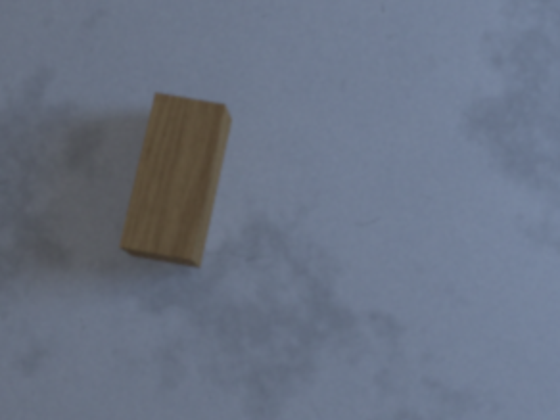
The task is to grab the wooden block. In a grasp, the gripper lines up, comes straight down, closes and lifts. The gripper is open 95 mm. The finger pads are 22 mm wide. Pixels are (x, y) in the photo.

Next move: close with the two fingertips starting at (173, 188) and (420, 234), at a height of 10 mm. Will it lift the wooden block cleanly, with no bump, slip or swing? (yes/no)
no
